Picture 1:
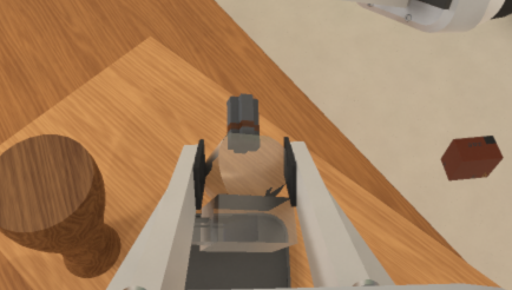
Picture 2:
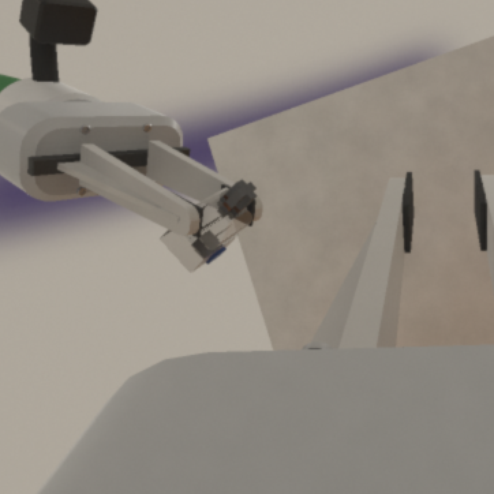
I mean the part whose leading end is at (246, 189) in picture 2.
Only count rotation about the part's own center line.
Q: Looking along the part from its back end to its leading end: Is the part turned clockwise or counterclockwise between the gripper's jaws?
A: clockwise
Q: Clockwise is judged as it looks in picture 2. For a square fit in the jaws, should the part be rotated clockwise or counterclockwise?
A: clockwise
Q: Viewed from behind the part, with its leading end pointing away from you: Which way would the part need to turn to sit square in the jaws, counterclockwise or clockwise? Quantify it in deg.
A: counterclockwise, 19 deg
